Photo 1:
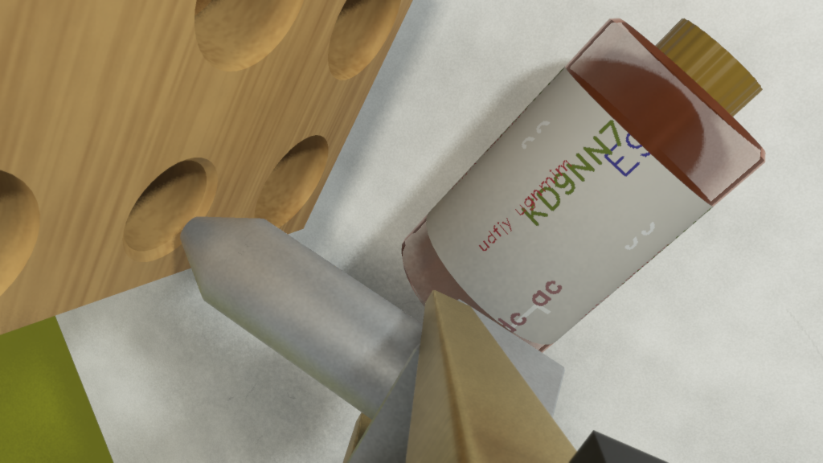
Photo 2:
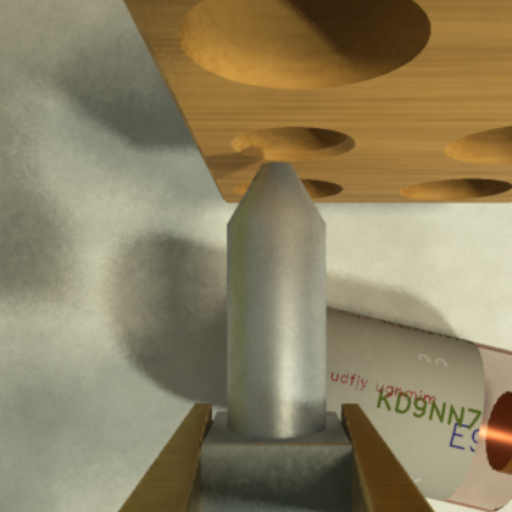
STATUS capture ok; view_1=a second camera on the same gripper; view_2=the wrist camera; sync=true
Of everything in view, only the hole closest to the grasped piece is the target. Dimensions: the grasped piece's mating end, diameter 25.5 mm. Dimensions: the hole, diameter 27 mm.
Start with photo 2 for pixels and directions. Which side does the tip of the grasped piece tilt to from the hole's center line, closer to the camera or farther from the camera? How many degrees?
2.1° closer
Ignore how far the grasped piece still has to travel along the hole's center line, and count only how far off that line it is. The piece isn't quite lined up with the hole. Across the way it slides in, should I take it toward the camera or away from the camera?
toward
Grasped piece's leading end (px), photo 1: (191, 229)
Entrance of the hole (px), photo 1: (173, 210)
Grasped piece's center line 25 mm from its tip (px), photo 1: (267, 281)
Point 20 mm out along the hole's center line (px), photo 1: (233, 253)
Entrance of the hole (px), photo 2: (292, 145)
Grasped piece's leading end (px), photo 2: (276, 165)
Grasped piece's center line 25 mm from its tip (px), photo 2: (276, 262)
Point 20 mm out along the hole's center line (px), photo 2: (292, 225)
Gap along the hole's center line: 3.9 mm
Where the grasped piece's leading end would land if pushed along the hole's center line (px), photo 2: (276, 150)
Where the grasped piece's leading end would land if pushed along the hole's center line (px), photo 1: (179, 221)
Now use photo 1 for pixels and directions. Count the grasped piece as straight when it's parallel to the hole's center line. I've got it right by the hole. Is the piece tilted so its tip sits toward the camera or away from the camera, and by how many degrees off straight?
Tip toward the camera, 1.8°
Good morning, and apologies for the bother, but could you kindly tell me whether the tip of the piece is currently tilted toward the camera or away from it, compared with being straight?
Toward
